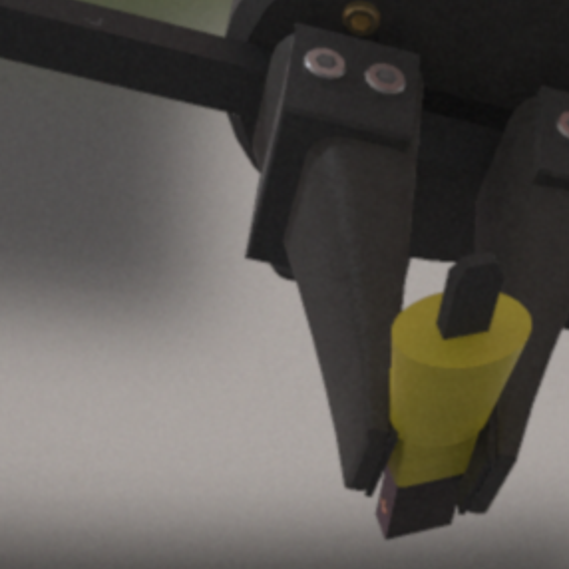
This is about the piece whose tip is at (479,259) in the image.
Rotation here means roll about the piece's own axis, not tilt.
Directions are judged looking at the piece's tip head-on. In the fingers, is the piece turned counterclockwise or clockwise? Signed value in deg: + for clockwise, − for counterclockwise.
-23

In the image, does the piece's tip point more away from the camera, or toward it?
Toward

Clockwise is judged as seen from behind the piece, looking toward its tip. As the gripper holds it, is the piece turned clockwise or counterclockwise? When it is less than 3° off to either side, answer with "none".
Clockwise

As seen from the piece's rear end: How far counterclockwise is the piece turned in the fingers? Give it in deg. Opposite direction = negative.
-23
